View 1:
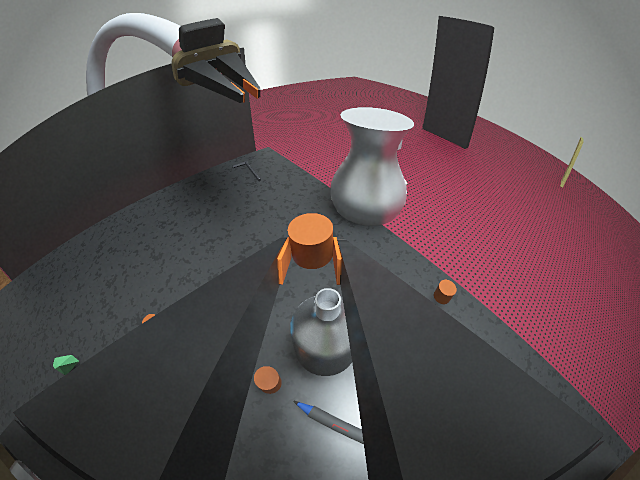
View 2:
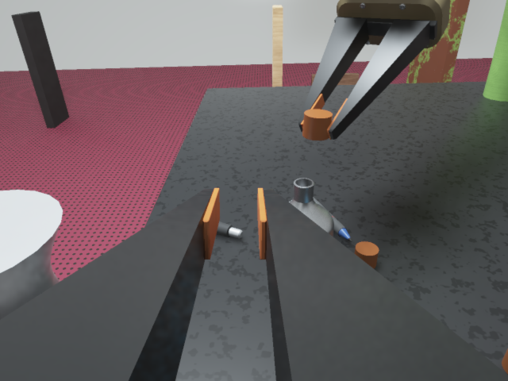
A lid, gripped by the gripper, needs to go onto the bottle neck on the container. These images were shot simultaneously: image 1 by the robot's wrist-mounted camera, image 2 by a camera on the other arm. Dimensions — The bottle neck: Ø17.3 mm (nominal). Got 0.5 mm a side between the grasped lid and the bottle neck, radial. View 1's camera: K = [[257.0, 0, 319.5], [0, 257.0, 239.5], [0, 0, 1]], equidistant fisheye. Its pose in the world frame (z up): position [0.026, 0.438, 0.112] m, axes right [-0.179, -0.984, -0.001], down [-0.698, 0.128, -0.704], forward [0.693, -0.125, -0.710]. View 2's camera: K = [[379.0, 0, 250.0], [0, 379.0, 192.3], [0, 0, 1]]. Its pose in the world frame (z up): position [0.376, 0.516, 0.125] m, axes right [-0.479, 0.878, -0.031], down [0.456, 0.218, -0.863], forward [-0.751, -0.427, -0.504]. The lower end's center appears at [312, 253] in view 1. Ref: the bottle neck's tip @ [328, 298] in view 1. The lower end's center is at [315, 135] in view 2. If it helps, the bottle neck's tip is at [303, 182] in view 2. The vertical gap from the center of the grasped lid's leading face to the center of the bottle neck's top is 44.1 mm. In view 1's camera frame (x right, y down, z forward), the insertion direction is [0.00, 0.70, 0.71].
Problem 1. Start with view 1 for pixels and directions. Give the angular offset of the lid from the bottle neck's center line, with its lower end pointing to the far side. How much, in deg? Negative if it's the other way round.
1
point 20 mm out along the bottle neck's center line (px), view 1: [328, 280]
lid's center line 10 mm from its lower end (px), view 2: [317, 123]
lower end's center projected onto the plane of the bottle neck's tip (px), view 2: [312, 185]
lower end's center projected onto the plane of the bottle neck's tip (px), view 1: [314, 298]
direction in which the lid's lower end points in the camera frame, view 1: [0.04, 0.69, 0.72]
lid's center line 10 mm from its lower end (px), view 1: [311, 239]
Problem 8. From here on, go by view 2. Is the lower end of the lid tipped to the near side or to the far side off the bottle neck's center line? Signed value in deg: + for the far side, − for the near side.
0
